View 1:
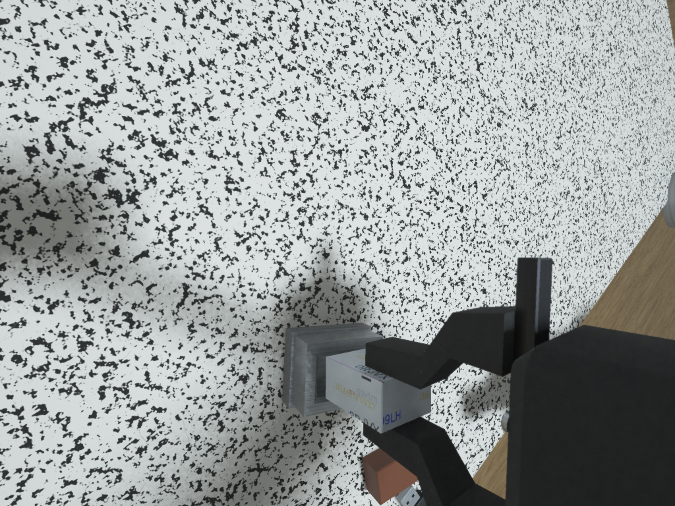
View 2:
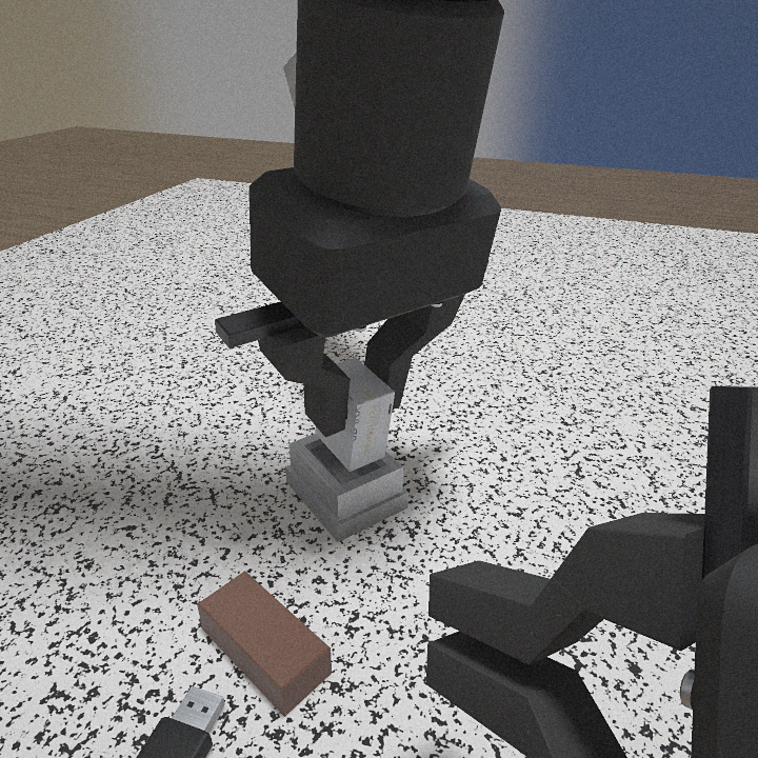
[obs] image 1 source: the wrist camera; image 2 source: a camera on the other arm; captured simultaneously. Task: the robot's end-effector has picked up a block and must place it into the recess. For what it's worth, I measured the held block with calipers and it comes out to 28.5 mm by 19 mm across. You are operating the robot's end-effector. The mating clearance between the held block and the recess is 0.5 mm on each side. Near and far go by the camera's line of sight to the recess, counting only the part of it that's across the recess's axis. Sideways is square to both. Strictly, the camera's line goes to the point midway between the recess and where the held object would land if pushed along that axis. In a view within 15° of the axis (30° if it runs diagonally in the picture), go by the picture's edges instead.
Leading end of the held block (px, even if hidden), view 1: [349, 371]
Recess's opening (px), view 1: [346, 374]
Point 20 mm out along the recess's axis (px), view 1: [369, 390]
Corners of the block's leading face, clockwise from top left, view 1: [326, 357], [371, 347], [370, 383], [325, 396]
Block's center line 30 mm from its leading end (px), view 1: [394, 392]
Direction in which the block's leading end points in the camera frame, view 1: [-0.59, 0.00, 0.81]
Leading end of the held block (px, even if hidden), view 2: [349, 445]
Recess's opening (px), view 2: [344, 454]
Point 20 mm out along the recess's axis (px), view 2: [343, 418]
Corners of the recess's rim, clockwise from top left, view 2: [309, 446], [346, 431], [381, 464], [343, 480]
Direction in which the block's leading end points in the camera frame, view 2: [-0.11, 0.81, 0.58]
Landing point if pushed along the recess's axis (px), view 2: [349, 452]
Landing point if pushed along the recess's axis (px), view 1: [345, 368]
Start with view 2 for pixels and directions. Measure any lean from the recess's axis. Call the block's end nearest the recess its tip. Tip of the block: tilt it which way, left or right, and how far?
5° to the right
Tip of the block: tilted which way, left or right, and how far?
5° to the left
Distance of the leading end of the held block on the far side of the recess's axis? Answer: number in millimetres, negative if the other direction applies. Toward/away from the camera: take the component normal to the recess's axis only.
1.8
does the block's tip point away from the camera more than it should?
yes
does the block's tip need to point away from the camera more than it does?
no
